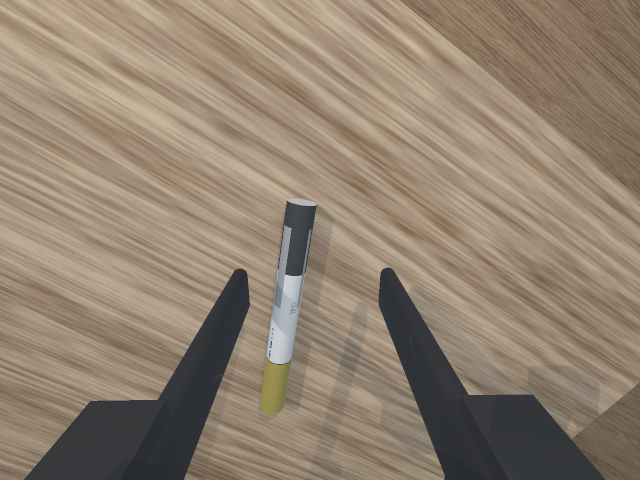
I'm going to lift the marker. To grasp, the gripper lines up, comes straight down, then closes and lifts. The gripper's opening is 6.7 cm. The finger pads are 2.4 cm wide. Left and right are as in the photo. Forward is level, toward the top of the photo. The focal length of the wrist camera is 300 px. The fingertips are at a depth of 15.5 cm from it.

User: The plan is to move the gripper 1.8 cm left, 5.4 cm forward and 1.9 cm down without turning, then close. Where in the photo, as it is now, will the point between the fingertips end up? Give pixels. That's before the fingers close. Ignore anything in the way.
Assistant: (278, 177)

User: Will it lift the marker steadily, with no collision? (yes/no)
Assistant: no
